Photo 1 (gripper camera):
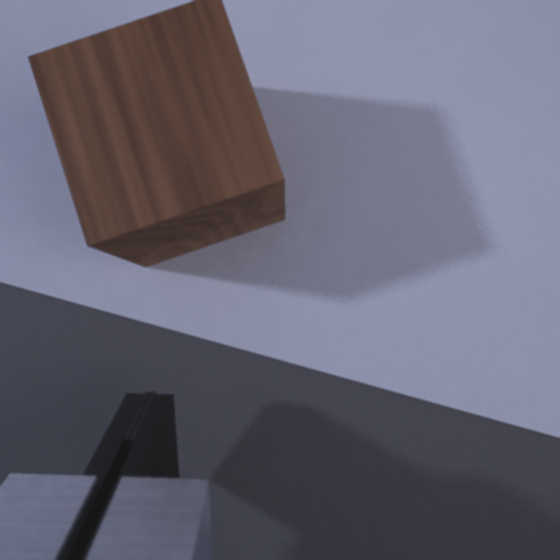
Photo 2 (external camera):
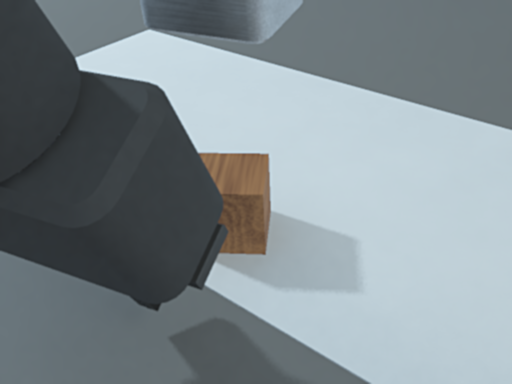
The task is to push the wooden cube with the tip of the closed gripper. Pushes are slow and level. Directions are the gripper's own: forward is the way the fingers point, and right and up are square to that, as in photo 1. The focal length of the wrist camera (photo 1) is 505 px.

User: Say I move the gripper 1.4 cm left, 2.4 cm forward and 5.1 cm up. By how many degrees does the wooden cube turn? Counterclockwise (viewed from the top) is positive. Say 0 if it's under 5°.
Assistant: -46

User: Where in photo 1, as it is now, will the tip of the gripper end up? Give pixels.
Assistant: (102, 176)

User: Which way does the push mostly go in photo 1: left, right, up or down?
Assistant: up

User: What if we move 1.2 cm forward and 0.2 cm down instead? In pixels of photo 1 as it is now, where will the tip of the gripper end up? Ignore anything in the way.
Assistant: (168, 410)

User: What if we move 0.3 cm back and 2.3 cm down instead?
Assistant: (159, 529)

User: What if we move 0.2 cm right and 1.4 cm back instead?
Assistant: (145, 486)

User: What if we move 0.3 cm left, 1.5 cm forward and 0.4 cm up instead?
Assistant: (156, 383)
